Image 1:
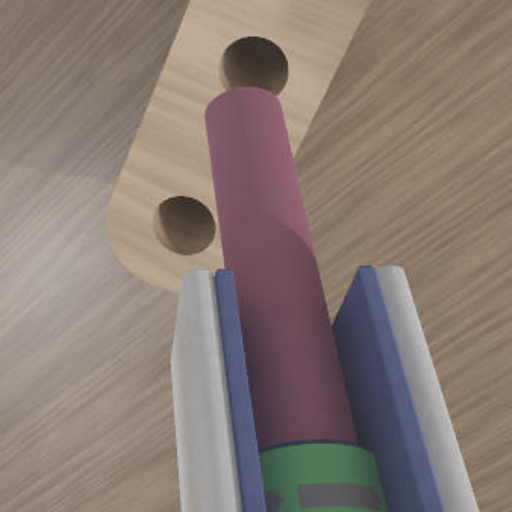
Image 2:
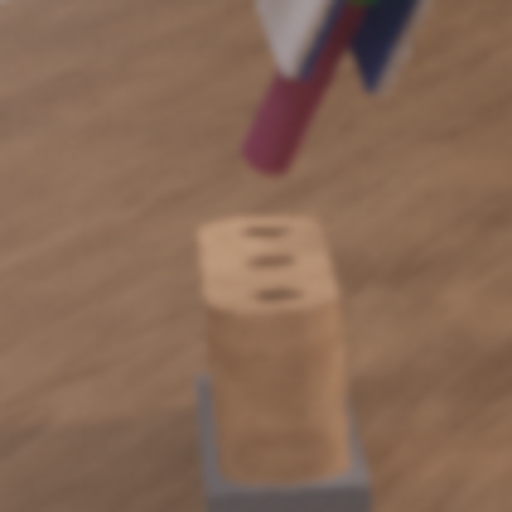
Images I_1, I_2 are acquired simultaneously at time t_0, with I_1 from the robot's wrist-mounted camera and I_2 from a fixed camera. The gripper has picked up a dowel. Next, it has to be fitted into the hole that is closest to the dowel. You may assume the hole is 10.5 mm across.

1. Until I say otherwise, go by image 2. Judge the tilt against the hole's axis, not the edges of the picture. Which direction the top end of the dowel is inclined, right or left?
It is inclined to the right.

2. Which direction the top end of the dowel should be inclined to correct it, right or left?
It should be inclined to the left.

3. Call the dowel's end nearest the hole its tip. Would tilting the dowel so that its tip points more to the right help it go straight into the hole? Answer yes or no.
yes

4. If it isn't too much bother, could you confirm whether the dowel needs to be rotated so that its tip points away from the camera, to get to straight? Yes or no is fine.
No
